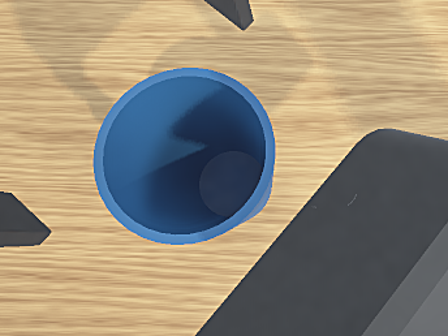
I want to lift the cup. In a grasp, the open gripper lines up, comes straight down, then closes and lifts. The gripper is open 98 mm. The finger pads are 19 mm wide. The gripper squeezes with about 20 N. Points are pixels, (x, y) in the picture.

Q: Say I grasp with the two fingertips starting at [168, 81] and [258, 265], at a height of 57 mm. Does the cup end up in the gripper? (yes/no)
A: yes
